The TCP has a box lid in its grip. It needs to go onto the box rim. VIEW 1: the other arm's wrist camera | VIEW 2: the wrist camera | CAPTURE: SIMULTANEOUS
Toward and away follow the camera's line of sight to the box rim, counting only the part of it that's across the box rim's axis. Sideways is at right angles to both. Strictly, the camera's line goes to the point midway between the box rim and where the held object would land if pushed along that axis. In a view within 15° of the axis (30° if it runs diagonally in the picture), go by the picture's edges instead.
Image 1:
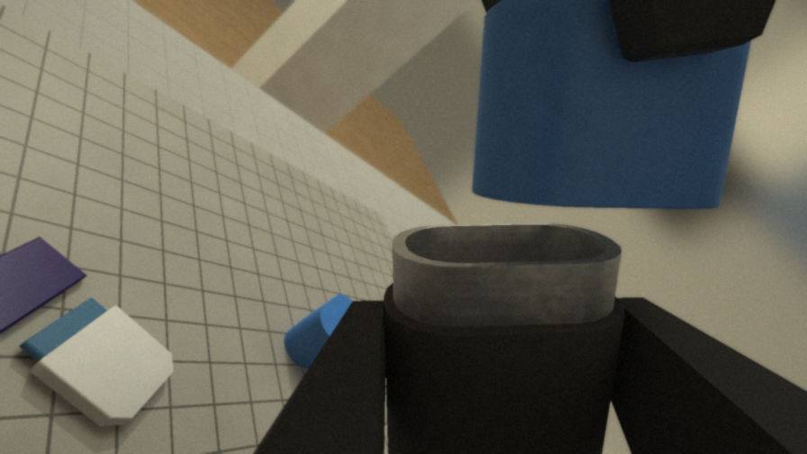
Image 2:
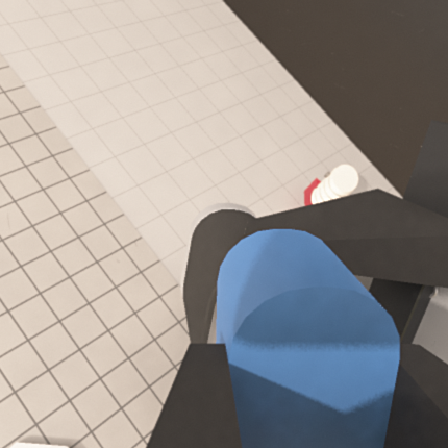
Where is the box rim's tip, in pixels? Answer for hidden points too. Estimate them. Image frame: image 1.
[502, 241]
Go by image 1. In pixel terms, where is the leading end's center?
[588, 198]
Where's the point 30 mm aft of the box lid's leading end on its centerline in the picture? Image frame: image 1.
[609, 37]
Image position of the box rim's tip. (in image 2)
[259, 363]
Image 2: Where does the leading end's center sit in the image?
[275, 322]
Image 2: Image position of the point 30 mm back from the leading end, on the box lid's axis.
[304, 400]
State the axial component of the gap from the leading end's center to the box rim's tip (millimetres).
8 mm
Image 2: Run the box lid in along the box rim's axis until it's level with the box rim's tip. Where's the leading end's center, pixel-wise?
[267, 306]
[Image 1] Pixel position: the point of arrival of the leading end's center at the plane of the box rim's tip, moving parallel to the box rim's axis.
[584, 236]
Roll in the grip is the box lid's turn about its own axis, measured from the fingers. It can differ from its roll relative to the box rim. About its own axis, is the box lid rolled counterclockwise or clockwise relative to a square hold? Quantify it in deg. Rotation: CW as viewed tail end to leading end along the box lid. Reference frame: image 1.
0°
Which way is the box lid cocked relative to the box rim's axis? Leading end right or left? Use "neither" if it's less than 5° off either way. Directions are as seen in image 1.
neither
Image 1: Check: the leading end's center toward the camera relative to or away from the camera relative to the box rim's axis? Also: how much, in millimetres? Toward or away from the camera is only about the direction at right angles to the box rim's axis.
Away, 8 mm
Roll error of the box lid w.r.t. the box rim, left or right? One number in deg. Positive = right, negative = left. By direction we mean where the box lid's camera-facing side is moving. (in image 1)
9
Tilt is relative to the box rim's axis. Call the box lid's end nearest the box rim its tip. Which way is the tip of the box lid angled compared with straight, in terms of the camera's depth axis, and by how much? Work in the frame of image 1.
Toward the camera, 6°
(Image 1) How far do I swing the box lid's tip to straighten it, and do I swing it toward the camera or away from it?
6°, away from the camera
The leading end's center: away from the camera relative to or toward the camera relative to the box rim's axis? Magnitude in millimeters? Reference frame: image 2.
Toward, 16 mm
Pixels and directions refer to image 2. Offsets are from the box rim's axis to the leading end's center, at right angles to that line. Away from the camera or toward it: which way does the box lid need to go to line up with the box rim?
away
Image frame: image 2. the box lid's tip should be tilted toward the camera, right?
yes
